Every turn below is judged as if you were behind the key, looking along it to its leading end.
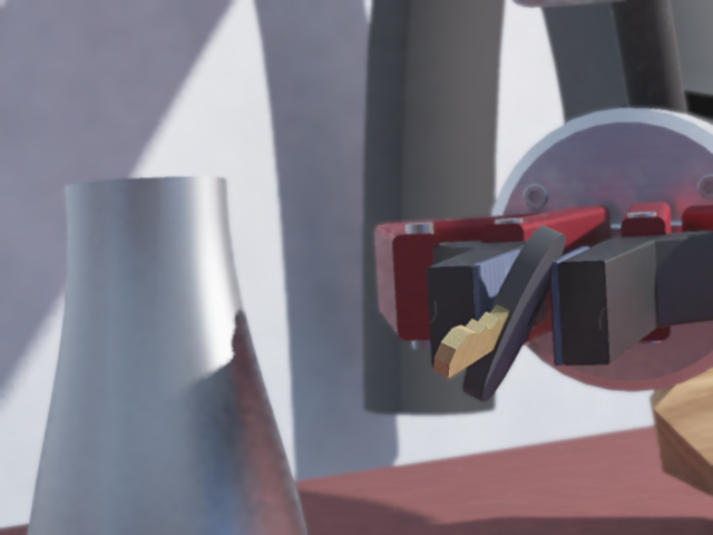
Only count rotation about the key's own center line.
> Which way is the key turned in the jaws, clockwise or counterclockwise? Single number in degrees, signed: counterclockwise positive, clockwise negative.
+26.9
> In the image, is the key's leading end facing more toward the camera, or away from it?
Toward
